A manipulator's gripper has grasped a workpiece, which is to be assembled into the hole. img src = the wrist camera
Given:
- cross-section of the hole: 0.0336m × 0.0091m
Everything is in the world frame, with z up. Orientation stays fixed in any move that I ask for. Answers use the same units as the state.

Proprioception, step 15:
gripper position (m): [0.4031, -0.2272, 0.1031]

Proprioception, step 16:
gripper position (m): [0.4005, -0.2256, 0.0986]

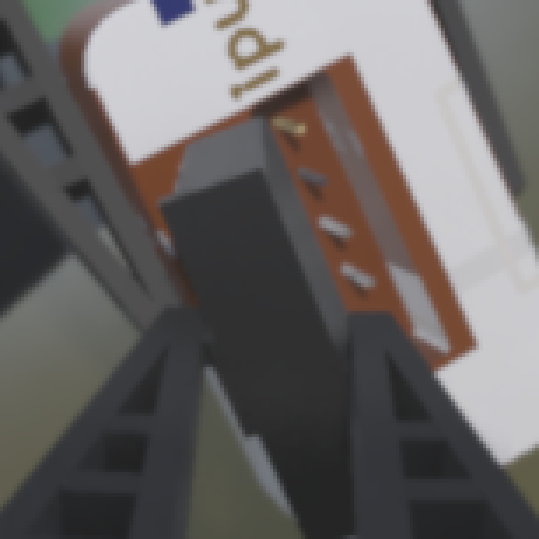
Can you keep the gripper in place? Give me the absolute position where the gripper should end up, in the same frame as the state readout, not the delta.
[0.4005, -0.2256, 0.0986]
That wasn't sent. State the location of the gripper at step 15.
[0.4031, -0.2272, 0.1031]
